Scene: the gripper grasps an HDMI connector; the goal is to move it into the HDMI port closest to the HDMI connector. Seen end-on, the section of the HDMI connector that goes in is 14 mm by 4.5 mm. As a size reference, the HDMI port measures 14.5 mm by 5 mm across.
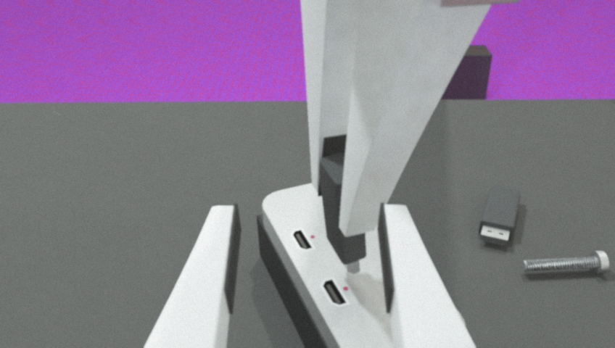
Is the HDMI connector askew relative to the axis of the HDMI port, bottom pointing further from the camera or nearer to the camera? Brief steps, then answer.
Bottom at (347, 261)
30 mm back along its center line: (342, 208)
If it were straight, that would be at (348, 200)
The difference has a component of 6.8 px nearer to the camera
At about 1.53 px/mm, that's 6.8 / 1.53 = 4.4 mm
Its tail end leans asin(4.4 / 30) = 8° that way, so its bottom points further from the camera
=> further

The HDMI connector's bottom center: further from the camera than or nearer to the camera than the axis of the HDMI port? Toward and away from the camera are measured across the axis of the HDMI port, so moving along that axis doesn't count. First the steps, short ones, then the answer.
Bottom at (347, 261), HDMI port at (333, 292)
Gap along the axis ≈ 7.3 mm
Pushed straight in, it lands at (347, 275)
Its miss has a component of 17.3 px further from the camera
Scale that way ≈ 1.72 px/mm
Offset = 17.3 / 1.72 = 10.1 mm
=> further

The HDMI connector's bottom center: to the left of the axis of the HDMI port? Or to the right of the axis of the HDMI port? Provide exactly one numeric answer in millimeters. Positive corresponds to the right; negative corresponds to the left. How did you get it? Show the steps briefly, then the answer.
Bottom at (347, 261), HDMI port at (333, 292)
Gap along the axis ≈ 7.3 mm
Pushed straight in, it lands at (347, 275)
Its miss has a component of 13.7 px to the right
Scale that way ≈ 2.48 px/mm
Offset = 13.7 / 2.48 = 5.5 mm
=> 5.5

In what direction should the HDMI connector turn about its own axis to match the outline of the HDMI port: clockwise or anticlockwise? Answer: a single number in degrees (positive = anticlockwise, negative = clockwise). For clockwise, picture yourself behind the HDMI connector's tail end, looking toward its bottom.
0
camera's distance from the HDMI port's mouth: 22.6 cm
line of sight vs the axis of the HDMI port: 46°
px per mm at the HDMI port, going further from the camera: 1.8
